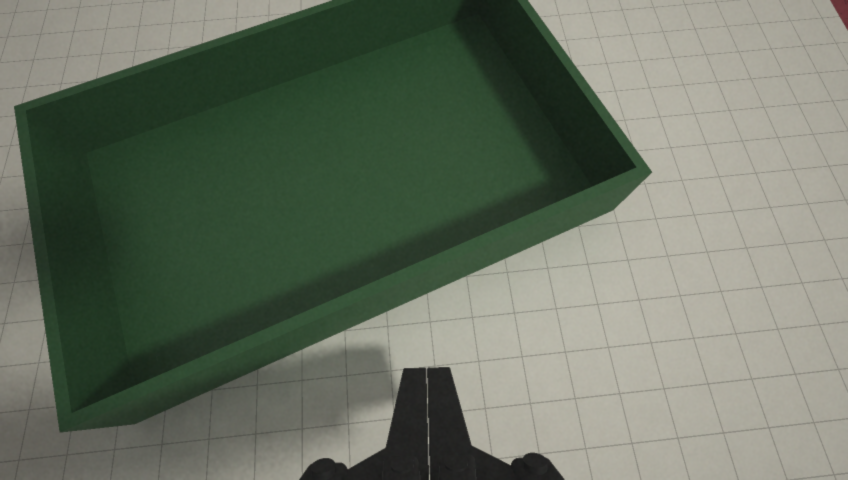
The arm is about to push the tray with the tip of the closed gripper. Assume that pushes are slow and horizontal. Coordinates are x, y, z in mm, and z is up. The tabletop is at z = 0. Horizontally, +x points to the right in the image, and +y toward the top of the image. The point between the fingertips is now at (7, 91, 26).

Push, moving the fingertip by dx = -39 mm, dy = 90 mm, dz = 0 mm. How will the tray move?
It slides along with almost no turn.

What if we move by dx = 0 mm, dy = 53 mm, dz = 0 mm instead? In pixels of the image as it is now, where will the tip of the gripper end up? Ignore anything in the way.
(426, 239)

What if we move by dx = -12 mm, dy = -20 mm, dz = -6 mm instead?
(390, 464)

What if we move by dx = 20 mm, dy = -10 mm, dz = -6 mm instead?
(491, 429)
